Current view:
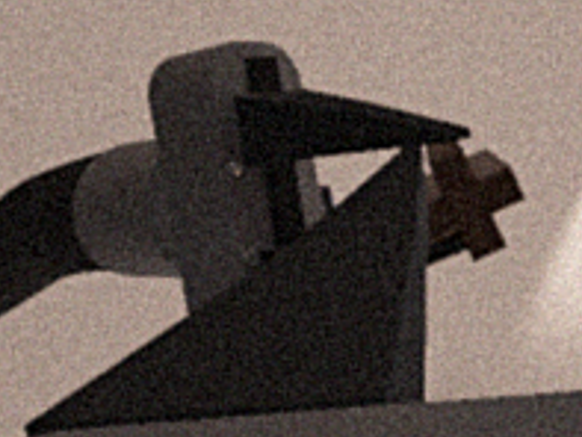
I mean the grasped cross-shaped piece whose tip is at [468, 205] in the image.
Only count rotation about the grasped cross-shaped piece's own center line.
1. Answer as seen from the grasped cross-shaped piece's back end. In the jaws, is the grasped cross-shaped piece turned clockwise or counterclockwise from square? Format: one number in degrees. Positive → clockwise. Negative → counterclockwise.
16
